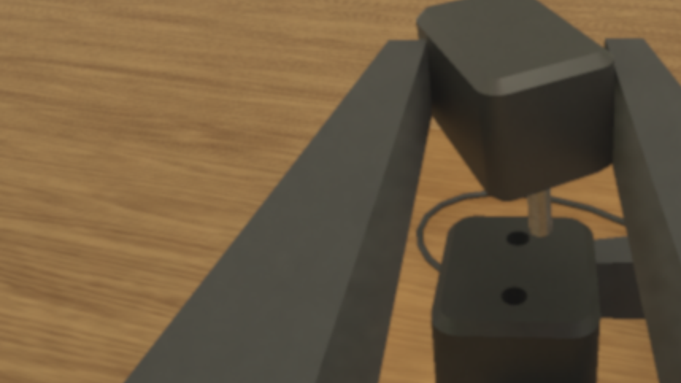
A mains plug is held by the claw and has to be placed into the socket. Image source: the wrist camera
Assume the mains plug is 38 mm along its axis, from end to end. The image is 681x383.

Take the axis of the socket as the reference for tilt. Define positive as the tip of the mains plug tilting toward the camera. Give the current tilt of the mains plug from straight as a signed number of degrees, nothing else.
-2.5
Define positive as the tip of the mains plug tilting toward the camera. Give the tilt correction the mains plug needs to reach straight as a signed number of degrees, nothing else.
2.5
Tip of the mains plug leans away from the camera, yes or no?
Yes
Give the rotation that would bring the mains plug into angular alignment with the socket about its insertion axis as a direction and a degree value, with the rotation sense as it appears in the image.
clockwise 26.7 deg
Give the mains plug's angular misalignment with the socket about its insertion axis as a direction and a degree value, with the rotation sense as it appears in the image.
anticlockwise 26.7 deg
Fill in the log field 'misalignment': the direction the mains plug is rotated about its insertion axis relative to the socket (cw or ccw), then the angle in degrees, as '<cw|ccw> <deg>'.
ccw 26.7
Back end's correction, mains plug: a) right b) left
a
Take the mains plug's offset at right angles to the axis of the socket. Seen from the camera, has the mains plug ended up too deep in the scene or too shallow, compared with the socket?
Too shallow
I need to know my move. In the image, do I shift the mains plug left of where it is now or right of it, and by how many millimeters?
Left of it, 0.9 mm
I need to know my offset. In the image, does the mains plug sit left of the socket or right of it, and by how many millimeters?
Right of it, 0.9 mm
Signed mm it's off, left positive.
-0.9 mm
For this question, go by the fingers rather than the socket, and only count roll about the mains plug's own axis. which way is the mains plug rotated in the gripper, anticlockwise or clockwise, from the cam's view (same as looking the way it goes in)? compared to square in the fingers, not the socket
anticlockwise
